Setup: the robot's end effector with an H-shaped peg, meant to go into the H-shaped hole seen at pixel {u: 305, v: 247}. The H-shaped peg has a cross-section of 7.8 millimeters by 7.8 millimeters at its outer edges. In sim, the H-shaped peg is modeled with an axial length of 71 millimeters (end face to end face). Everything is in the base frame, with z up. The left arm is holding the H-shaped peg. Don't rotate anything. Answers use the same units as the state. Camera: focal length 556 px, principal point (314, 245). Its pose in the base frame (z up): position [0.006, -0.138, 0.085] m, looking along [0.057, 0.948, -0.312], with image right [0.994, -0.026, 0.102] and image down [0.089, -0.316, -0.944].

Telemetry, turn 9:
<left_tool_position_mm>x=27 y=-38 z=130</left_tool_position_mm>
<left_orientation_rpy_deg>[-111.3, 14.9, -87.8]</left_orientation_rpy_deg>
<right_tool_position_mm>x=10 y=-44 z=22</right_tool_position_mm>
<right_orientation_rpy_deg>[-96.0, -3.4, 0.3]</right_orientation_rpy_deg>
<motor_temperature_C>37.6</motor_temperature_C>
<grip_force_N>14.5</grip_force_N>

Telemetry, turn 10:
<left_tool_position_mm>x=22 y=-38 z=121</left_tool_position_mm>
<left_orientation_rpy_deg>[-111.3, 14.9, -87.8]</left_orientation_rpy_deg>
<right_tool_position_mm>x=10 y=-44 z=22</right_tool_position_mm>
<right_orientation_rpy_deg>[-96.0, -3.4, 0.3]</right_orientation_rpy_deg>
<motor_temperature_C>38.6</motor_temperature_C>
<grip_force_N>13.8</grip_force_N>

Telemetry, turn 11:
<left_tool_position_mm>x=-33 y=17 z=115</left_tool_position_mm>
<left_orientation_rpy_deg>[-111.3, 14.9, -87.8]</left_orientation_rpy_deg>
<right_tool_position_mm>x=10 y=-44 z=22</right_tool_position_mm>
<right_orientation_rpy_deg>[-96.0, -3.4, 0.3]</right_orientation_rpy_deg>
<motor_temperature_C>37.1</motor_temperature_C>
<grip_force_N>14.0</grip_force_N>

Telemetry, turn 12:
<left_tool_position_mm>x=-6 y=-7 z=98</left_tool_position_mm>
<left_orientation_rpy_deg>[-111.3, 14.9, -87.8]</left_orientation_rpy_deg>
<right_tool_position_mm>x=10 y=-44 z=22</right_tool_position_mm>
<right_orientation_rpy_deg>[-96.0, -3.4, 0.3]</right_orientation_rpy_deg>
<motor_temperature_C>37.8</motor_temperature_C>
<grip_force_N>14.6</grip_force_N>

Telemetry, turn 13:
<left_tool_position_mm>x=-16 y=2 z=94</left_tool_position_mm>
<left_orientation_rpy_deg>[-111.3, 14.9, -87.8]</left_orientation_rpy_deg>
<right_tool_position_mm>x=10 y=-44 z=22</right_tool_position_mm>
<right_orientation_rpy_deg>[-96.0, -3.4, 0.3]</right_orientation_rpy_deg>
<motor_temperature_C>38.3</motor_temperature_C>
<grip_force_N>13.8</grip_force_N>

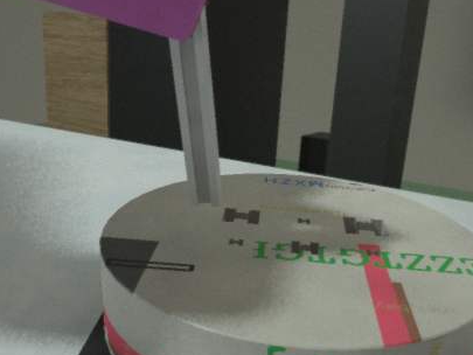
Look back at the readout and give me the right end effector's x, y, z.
x=10 y=-44 z=22
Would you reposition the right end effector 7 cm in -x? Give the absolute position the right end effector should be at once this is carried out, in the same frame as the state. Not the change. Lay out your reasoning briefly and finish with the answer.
Now at x=10 y=-44 z=22
Move by x=-70 y=0 z=0
x: 10 - 70 = -60
y: -44 + 0 = -44
z: 22 + 0 = 22
Answer: x=-60 y=-44 z=22
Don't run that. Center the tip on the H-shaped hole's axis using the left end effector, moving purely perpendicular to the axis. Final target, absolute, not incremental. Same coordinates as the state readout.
x=13 y=2 z=94
